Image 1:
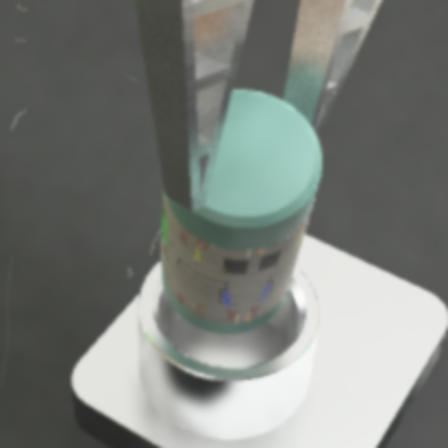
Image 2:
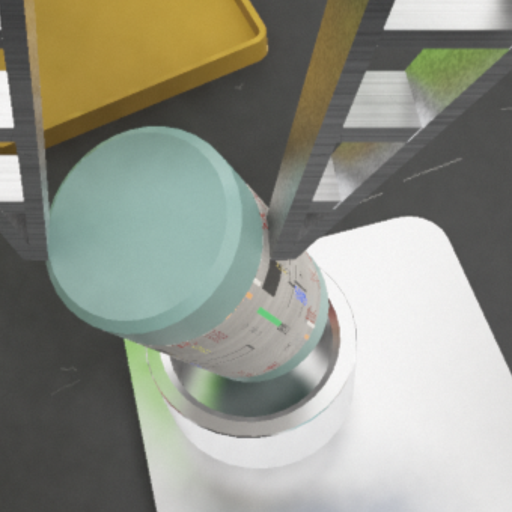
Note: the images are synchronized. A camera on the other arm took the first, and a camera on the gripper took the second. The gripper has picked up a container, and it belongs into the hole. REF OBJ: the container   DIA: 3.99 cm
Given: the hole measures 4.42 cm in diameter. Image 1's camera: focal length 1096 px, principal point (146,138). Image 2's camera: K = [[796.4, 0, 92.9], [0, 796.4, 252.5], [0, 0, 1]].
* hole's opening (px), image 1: (228,305)
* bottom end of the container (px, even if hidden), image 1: (225,275)
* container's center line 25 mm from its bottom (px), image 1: (230,240)
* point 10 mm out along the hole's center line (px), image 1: (230,283)
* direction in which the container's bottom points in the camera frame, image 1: [0.00, 0.51, 0.86]
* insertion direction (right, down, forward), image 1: [-0.01, 0.75, 0.66]
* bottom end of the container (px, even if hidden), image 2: (252,306)
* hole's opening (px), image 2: (247,335)
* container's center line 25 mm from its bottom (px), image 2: (222,285)
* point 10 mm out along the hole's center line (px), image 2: (244,319)
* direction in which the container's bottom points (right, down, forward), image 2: [0.46, 0.26, 0.85]
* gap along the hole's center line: 8.4 mm
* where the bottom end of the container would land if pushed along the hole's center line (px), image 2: (255,320)
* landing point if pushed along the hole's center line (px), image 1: (223,293)
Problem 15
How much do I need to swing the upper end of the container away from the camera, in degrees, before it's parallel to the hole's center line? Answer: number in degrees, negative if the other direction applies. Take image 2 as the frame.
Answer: 11
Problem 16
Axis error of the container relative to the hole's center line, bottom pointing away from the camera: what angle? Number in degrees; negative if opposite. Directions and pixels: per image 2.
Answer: 11
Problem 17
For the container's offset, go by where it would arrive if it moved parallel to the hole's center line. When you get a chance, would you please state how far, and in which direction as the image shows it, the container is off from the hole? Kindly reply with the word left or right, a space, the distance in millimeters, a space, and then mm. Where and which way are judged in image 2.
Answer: right 2.9 mm
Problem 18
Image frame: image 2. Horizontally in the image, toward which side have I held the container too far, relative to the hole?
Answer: The right.
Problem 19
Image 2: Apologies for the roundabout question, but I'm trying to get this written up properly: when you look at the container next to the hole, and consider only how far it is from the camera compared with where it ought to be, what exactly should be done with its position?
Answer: Move it closer to the camera
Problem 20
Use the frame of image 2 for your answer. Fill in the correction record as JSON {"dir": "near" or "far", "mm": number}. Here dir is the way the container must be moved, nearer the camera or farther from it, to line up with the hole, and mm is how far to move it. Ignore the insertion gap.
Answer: {"dir": "near", "mm": 4.0}
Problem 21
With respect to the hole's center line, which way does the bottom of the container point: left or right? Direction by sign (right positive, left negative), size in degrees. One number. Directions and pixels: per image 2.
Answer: 14
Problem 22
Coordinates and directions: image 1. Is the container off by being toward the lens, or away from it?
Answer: Away from the lens, 4.6 mm.
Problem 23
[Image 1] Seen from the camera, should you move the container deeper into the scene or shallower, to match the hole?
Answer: Shallower
